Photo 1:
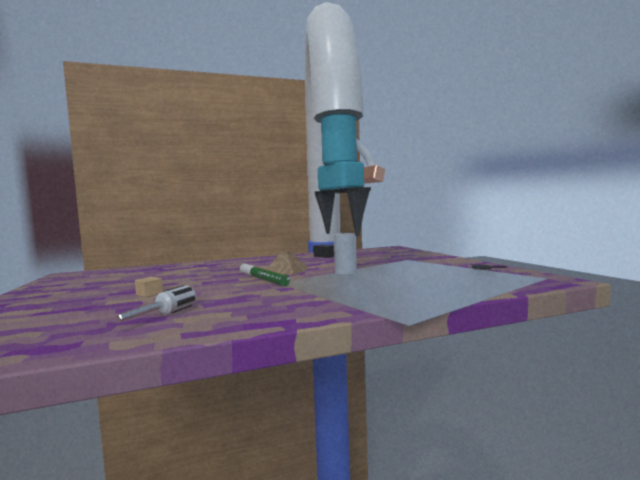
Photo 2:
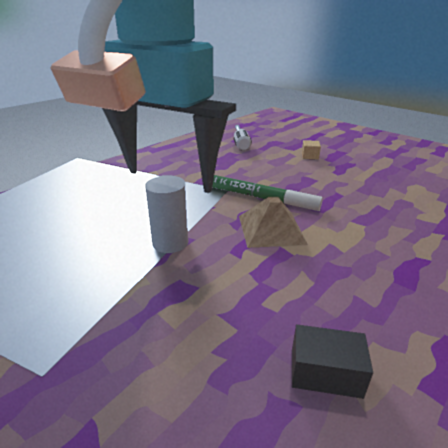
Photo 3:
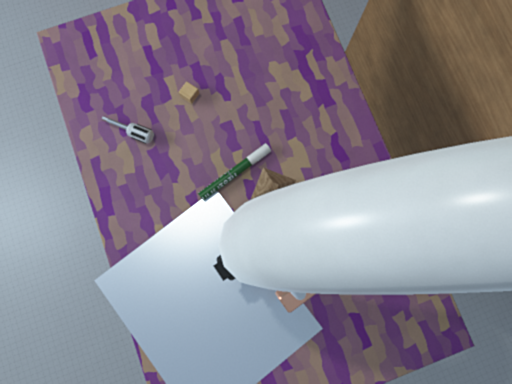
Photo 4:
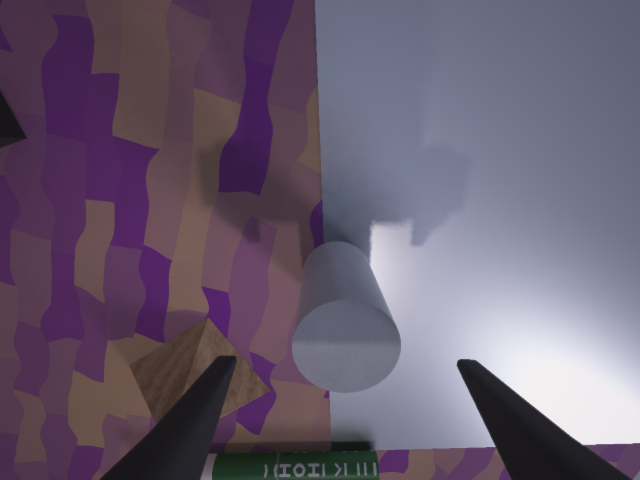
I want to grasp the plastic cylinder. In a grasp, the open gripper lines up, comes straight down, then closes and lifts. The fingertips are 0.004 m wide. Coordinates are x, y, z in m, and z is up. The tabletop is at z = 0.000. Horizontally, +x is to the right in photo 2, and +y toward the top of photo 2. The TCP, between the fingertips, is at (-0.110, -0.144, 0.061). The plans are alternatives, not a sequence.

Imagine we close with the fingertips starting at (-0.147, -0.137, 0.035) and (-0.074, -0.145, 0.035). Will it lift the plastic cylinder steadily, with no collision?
Yes

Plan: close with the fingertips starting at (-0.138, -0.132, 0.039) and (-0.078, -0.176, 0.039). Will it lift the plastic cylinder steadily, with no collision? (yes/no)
yes

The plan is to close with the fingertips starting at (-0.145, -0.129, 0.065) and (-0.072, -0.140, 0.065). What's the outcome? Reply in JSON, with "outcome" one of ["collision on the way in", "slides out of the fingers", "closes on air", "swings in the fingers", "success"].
{"outcome": "closes on air"}
